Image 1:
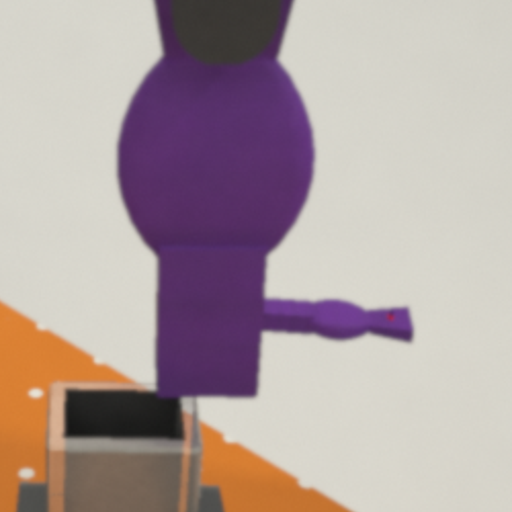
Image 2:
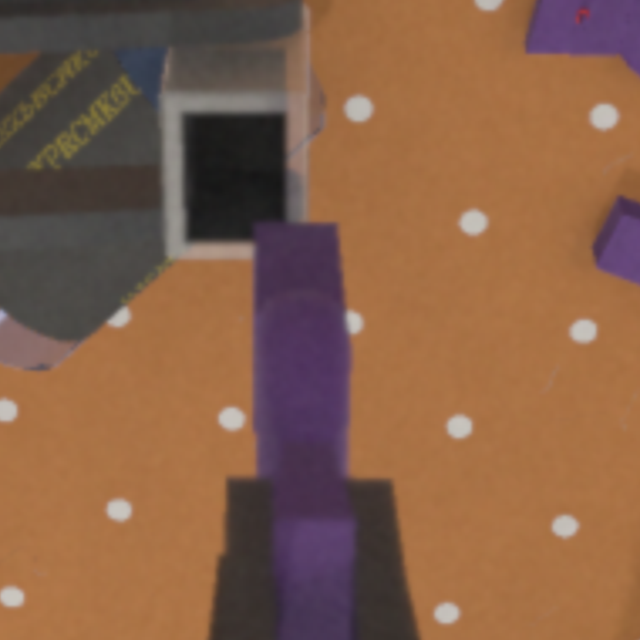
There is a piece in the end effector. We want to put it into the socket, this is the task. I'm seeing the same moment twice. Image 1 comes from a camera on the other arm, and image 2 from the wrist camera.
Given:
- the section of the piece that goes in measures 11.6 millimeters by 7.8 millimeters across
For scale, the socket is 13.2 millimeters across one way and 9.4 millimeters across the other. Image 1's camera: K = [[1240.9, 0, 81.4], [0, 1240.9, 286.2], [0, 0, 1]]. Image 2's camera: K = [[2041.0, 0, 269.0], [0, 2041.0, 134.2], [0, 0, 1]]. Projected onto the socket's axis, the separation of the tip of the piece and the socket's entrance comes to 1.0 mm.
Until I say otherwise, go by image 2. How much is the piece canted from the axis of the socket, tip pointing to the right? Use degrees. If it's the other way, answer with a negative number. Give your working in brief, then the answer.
Tip at (294, 275)
50 mm back along its center line: (310, 589)
If it were straight, that would be at (290, 603)
The difference has a component of 18.7 px to the right
At about 14.0 px/mm, that's 18.7 / 14.0 = 1.3 mm
Its tail end leans asin(1.3 / 50) = 1° that way, so its tip points to the left
Final answer: -1

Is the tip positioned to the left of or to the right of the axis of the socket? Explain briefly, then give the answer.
Tip at (294, 275), socket at (234, 178)
Gap along the axis ≈ 1.0 mm
Pushed straight in, it lands at (294, 270)
Its miss has a component of 63.7 px to the right
Scale that way ≈ 10.7 px/mm
Offset = 63.7 / 10.7 = 6.0 mm
Final answer: Right

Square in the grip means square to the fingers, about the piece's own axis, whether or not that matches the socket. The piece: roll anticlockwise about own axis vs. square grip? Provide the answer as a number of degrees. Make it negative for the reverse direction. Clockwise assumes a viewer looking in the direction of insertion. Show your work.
Across its tip, its midline runs from (255, 275) to (334, 276)
Square in the fingers, that would run from (255, 275) to (334, 276)
So it's rolled about 0°
Final answer: 0

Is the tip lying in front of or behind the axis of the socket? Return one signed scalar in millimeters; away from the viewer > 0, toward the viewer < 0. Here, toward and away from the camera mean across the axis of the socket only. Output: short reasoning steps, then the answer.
Image 2: tip at (294, 275), socket at (234, 178)
Image 1: tip at (204, 380), socket at (123, 413)
Let g be the gap along the axis, d the offset away from image 2's camera, and s the offset to the right in image 2
s ≈ 5.9 mm
In image 2 it looks 8.7 mm out along the axis: 0.43 g + 0.9 d - 0.03 s = 8.7
In image 1 it looks 4.2 mm out along the axis: 0.82 g + 0.57 s = 4.2
Solving: g = 1.0 mm, d = 9.4 mm
Final answer: 9.4

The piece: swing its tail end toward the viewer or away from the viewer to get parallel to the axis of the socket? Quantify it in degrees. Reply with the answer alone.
Away, 1°

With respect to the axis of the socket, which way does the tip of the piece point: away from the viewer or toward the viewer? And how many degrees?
Away, 1°
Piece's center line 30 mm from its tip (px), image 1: (215, 139)
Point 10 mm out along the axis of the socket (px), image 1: (126, 338)
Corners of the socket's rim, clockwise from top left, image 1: (66, 389), (178, 391), (184, 439), (64, 436)
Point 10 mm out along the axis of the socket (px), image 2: (231, 226)
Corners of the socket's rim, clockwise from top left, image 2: (182, 112), (285, 112), (285, 241), (185, 241)
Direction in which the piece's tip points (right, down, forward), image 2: [-0.01, -0.38, 0.92]
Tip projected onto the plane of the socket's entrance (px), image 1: (204, 387)

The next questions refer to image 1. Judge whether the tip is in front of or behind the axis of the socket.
Behind

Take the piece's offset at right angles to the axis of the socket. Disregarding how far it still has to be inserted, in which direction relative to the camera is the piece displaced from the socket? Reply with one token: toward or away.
away

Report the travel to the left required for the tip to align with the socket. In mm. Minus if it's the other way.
9.1
